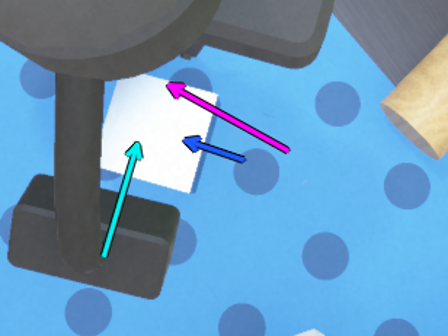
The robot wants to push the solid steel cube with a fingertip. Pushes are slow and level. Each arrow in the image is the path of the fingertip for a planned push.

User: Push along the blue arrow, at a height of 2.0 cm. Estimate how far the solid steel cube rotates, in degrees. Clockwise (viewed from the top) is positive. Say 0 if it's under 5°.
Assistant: 0
